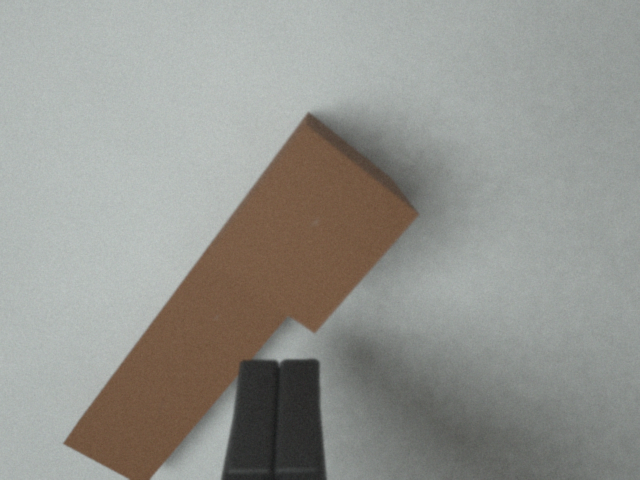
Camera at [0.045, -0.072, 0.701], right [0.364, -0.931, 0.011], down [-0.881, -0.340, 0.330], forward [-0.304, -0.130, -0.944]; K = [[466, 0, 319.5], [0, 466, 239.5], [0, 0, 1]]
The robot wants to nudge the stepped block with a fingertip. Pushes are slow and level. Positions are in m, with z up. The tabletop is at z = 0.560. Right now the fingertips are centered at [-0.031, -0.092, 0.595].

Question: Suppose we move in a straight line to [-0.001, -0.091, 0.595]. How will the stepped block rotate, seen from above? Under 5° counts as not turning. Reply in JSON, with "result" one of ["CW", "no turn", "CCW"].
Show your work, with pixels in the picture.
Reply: The push goes from [282, 383] to [319, 289].
In the picture, it goes mostly up.
The center of mass is at [250, 283]. Projected to the push's height, it's at [240, 317].
The push's line passes right of the center of mass.
Pushing up, right of the center of mass, turns it counterclockwise.
Answer: {"result": "CCW"}
